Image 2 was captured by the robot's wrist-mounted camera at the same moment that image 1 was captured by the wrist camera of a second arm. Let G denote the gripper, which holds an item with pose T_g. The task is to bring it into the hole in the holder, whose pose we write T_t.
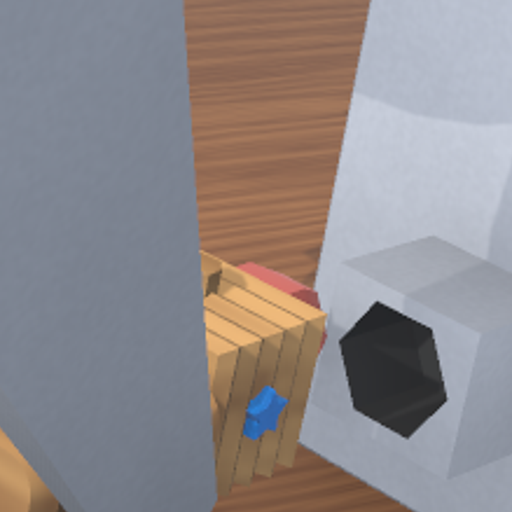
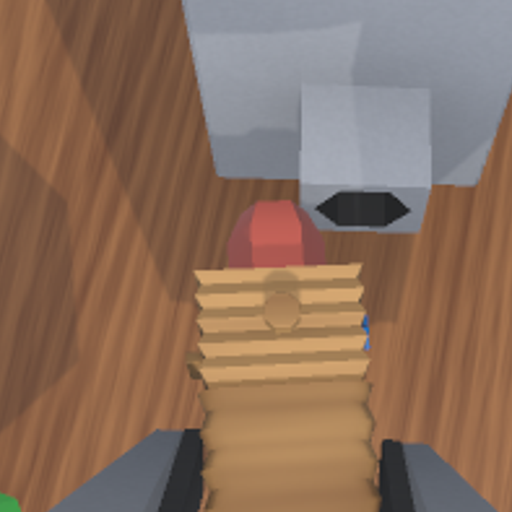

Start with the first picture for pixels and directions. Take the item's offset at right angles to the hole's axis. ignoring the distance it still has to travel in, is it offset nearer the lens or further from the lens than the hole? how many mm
further from the lens, 8.3 mm

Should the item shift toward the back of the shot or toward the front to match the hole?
Toward the front

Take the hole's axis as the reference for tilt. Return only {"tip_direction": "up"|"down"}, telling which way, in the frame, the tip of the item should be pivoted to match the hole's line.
{"tip_direction": "down"}

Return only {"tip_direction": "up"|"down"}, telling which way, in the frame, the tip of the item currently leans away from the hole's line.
{"tip_direction": "up"}

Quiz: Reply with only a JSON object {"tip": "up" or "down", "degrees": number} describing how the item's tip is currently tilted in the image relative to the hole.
{"tip": "up", "degrees": 3}

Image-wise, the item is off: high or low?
High

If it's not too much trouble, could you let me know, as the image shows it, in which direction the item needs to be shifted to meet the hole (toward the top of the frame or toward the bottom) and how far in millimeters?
Toward the bottom of the frame, 6.8 mm

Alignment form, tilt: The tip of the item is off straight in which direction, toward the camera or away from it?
The tip is off straight by 4° away from the camera.

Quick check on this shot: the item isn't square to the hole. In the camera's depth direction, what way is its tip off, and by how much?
Away from the camera, 4°

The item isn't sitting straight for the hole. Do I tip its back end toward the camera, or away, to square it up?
Away
